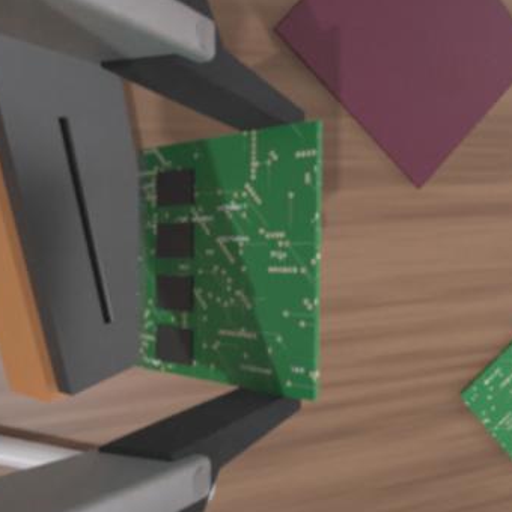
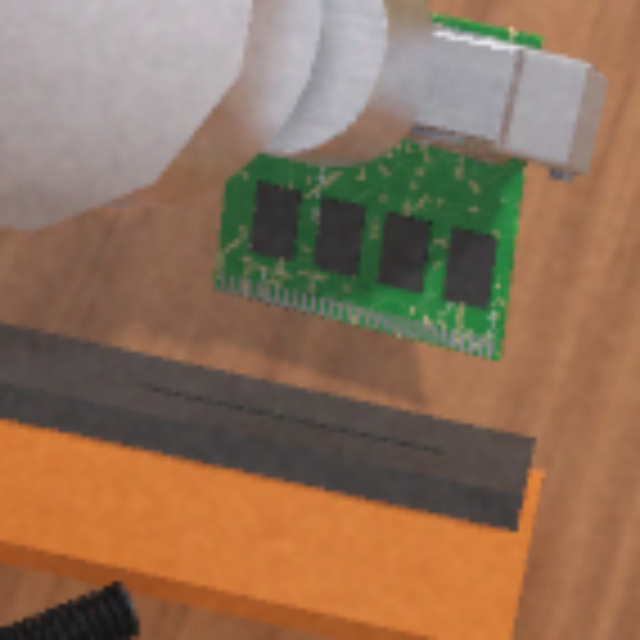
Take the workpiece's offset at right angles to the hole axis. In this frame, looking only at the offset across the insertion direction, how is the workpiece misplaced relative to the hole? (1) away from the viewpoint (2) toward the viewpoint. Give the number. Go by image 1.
1
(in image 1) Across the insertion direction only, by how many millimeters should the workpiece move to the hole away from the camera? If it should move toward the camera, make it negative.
-2.6 mm
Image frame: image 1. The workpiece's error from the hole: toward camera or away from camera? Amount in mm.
Away from camera, 2.6 mm.
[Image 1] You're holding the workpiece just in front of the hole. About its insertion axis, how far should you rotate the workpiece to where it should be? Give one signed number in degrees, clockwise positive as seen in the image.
-15°
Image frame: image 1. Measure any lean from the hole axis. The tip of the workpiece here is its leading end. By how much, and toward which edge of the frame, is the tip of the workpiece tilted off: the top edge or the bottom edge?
2° toward the bottom edge
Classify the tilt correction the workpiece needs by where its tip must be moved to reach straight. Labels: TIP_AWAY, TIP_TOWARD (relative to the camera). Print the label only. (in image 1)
TIP_TOWARD
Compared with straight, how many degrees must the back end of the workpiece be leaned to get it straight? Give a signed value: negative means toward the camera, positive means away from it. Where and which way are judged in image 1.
+3°
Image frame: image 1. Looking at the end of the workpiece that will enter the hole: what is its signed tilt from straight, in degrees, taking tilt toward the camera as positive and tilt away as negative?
-3°
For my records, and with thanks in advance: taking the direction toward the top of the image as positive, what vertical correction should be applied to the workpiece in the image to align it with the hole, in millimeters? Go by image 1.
+8.8 mm
